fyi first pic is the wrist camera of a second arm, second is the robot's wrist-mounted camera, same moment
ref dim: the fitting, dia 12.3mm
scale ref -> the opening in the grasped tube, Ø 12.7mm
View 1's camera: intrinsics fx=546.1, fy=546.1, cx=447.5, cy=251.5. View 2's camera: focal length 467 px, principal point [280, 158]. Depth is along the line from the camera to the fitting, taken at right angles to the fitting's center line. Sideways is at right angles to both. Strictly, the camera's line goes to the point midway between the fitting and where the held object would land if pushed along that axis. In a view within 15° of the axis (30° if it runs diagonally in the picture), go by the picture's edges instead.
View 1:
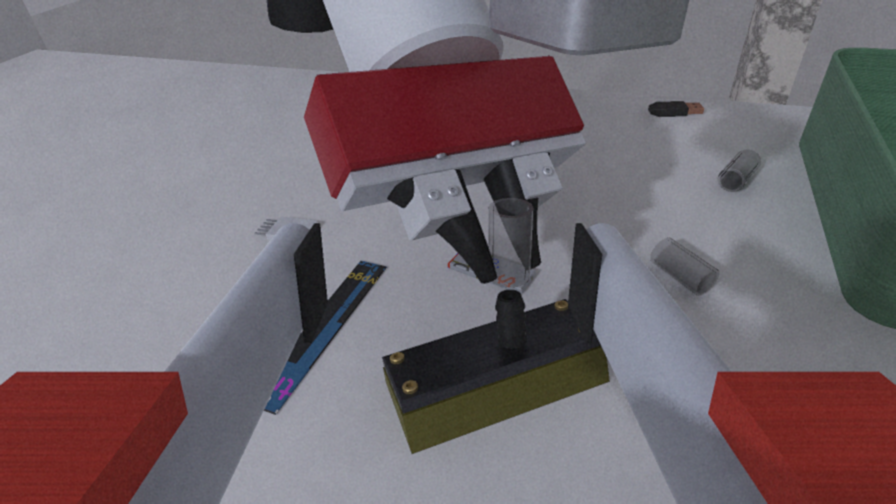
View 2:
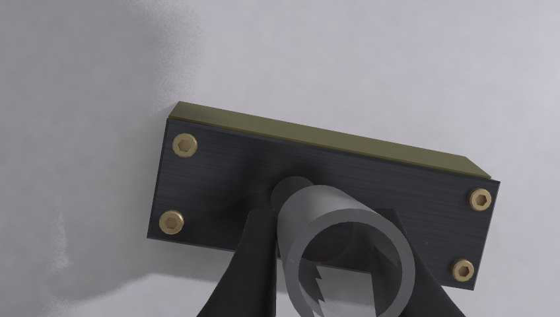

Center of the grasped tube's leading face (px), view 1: [508, 276]
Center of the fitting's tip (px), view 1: [509, 295]
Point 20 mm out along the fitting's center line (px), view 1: [506, 251]
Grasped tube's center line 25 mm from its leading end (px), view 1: [510, 218]
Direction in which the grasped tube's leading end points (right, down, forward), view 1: [0.03, 0.86, 0.52]
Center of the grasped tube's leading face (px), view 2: [319, 227]
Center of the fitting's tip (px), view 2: [308, 222]
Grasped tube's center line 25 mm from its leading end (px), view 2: [343, 263]
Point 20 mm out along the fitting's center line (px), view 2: [326, 253]
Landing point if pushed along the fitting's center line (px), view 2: [310, 214]
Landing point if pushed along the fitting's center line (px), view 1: [510, 298]

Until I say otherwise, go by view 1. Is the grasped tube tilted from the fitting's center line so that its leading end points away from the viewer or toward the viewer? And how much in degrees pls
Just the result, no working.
Away, 2.4°

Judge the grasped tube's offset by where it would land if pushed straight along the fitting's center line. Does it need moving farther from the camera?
Yes.

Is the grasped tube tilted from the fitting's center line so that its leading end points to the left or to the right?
Left

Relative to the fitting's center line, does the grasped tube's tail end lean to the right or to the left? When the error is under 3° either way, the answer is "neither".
Right
